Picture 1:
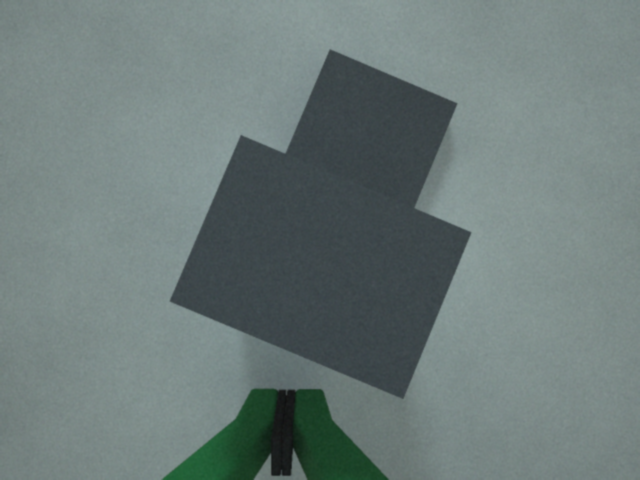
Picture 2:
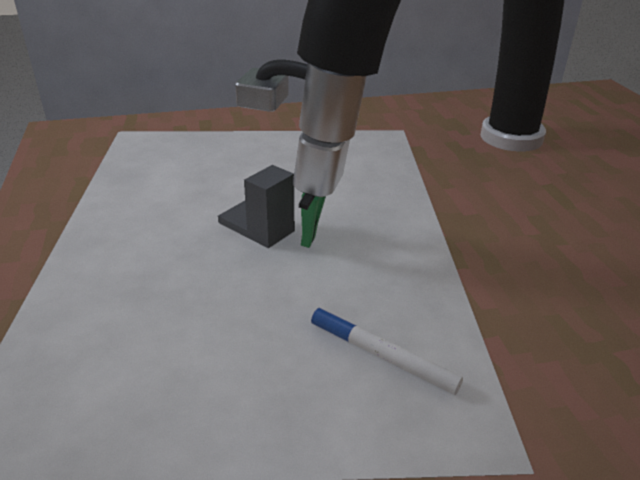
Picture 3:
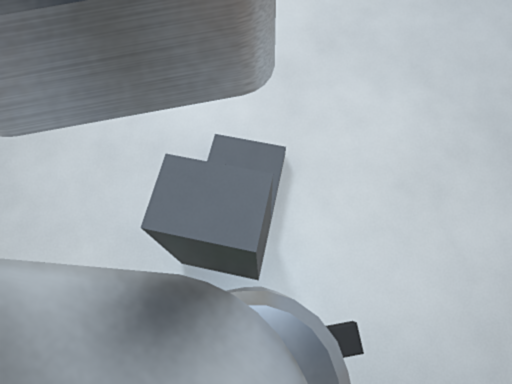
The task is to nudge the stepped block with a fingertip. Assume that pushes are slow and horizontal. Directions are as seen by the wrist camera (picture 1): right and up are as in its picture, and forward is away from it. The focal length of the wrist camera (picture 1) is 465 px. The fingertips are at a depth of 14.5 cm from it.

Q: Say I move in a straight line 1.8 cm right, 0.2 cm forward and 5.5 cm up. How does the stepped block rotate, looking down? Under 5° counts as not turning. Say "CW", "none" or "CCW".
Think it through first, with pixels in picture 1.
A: The push goes from (286, 404) to (344, 228).
In picture 1, it goes mostly up.
The center of mass is at (327, 238).
The push's line passes right of the center of mass.
Pushing up, right of the center of mass, turns it counterclockwise.
Answer: CCW
